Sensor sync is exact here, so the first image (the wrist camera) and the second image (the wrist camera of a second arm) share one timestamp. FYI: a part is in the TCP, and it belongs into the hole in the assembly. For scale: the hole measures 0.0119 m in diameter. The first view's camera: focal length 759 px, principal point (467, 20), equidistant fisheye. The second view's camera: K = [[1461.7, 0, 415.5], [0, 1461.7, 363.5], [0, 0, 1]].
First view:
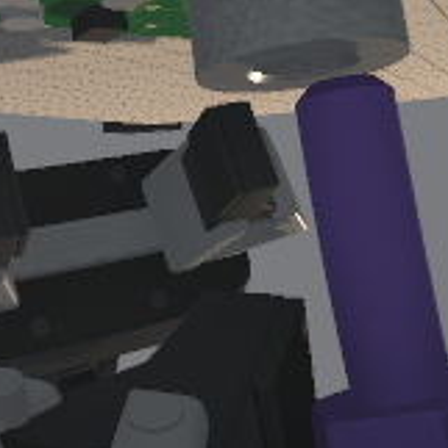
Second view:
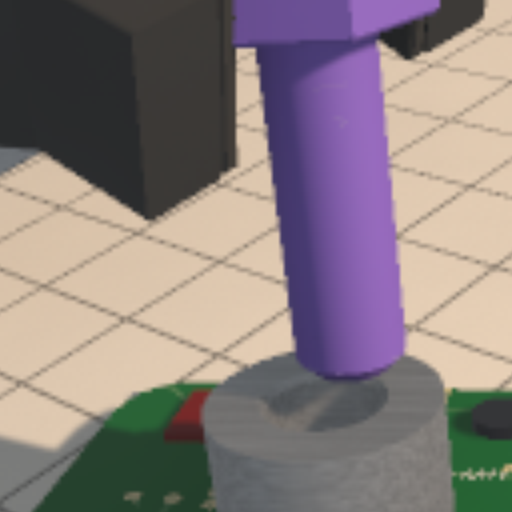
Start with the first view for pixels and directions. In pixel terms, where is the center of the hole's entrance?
(303, 68)

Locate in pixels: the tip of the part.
(342, 82)

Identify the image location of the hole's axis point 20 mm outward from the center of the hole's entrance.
(334, 242)

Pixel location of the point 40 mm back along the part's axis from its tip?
(411, 427)

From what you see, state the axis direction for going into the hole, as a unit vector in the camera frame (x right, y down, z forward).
[-0.20, -0.95, 0.23]

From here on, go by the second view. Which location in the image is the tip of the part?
(352, 364)

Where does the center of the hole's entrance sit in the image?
(323, 399)

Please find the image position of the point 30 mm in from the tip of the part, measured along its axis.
(320, 78)

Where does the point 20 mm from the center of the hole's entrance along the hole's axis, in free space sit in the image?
(301, 215)

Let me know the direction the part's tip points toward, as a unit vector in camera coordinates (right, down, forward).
[0.08, 0.89, 0.44]

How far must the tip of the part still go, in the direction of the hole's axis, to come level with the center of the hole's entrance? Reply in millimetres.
2.4 mm

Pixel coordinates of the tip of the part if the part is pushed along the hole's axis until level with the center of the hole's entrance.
(354, 385)

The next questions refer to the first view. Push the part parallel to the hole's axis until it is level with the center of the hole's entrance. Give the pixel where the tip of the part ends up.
(338, 62)

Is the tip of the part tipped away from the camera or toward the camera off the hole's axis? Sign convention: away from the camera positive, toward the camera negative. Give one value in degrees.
0

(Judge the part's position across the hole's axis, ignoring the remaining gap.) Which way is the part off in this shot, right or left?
It's off to the right.

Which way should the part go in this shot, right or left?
It should go left.

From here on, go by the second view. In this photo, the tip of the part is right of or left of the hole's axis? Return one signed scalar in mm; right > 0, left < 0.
3.4

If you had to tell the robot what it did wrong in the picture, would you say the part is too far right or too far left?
I'd say it's too far right.
